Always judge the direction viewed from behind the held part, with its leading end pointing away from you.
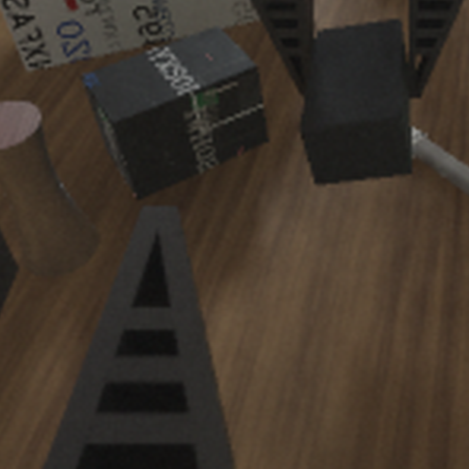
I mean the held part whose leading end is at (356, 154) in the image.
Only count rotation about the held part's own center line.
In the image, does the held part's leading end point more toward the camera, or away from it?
Toward
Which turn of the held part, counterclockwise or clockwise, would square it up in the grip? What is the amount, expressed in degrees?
8° counterclockwise
